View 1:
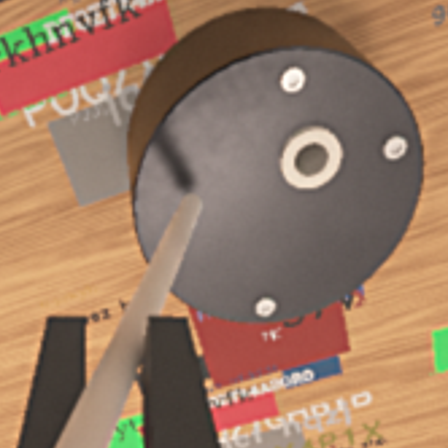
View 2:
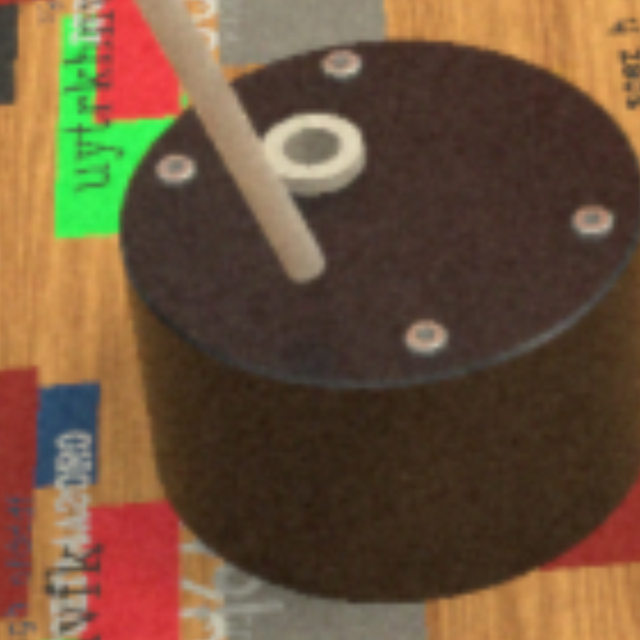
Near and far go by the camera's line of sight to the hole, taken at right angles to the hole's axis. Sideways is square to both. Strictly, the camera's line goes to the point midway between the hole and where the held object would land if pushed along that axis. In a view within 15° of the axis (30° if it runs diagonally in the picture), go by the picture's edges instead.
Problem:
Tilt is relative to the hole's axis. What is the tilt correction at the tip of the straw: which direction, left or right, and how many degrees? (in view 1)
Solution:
Left, 6°
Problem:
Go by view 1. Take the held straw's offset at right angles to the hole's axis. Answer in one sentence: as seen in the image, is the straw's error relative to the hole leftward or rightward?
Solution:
Its error is leftward.
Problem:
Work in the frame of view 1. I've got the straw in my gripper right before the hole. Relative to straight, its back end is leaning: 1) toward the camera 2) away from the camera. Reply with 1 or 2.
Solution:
1
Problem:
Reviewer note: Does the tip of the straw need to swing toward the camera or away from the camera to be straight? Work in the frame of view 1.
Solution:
The tip needs to swing 16° toward the camera.
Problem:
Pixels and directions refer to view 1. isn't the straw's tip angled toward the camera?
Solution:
no
